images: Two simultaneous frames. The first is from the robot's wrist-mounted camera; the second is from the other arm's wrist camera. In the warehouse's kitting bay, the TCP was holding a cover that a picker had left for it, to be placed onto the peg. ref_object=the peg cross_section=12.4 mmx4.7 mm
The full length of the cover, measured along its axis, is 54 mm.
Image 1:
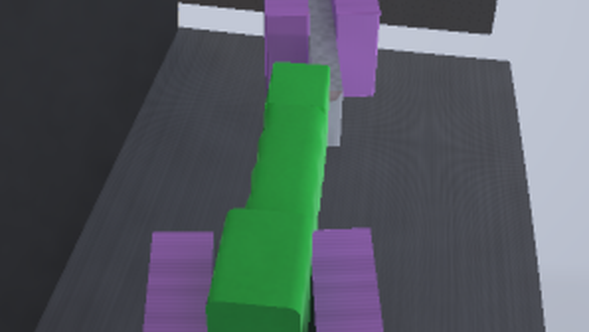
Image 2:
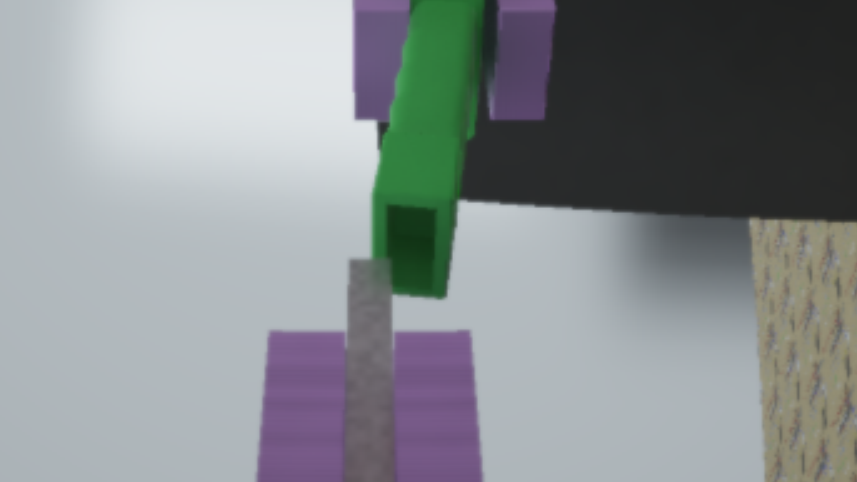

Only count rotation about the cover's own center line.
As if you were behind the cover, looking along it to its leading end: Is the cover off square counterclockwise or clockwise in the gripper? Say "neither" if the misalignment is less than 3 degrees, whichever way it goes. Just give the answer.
neither
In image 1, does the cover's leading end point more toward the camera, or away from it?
away
